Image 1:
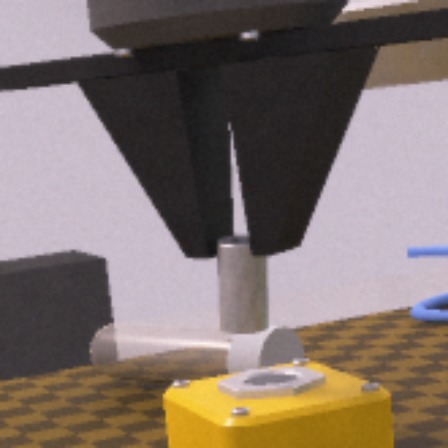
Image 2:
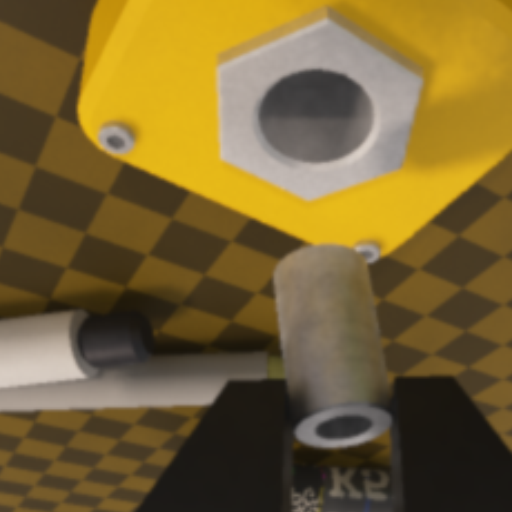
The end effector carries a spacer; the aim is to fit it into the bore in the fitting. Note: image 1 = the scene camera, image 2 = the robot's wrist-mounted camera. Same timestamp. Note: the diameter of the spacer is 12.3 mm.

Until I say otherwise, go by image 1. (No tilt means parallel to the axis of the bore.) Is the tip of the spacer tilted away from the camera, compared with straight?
Yes

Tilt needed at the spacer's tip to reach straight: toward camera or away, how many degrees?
Toward, 5°

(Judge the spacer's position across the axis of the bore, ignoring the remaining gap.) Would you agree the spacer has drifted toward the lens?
Yes

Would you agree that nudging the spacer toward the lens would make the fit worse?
Yes

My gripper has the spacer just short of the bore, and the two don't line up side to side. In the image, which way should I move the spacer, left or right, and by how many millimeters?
Right, 5.5 mm

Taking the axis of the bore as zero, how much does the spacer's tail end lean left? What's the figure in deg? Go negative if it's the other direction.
-4
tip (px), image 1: (244, 327)
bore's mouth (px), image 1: (270, 377)
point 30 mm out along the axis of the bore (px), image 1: (260, 261)
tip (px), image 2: (320, 273)
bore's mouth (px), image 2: (316, 123)
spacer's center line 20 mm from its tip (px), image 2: (341, 412)
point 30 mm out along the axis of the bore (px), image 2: (323, 325)
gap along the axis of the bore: 15.2 mm
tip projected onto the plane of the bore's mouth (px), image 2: (318, 183)
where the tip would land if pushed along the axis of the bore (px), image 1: (250, 387)

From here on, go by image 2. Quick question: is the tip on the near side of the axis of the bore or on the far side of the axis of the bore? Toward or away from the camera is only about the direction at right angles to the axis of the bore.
far side

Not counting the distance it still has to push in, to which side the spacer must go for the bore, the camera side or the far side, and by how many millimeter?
To the camera side, 10.3 mm.
